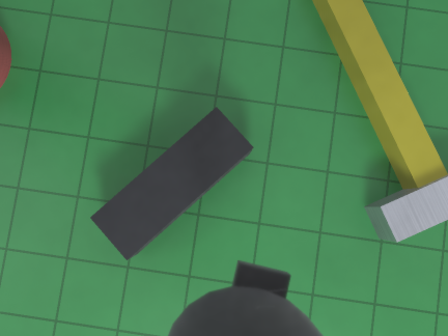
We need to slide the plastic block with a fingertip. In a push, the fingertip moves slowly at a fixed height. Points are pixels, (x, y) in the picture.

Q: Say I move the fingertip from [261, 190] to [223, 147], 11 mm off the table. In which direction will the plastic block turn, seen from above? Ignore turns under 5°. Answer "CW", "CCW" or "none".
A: CCW
